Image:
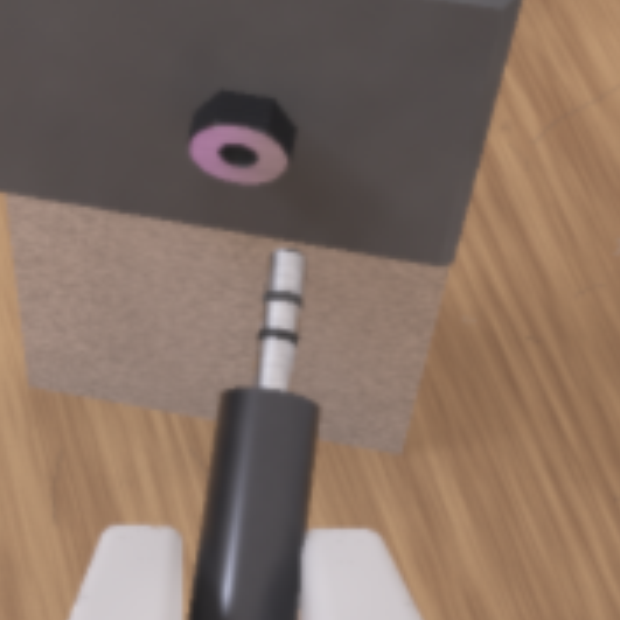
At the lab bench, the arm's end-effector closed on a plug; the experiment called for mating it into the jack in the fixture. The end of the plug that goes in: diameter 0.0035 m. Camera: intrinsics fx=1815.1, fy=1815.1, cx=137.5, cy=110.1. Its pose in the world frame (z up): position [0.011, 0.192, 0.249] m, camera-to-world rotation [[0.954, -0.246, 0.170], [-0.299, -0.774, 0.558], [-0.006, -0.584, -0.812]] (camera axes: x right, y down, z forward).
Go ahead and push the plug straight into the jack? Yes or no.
No. Tilt the plug's rear end 3 degrees left and 9 degrees closer to the camera, pivoting on its tip. Move the plug 0.62 cm left. Then guide it straight in.
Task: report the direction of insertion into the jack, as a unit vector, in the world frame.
[0.48, 0.87, 0.00]
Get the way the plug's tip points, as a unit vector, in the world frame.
[0.44, 0.88, 0.17]
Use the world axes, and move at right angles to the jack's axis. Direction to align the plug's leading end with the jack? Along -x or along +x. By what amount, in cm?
-x, 0.54 cm
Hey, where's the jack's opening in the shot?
(238, 155)
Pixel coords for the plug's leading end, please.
(289, 253)
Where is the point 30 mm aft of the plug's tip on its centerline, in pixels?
(245, 591)
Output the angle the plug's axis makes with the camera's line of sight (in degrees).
68 degrees
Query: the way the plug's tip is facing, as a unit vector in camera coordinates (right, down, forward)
[0.15, -0.89, 0.43]
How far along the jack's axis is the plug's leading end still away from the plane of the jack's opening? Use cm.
0.93 cm
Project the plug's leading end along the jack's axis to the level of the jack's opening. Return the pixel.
(304, 168)
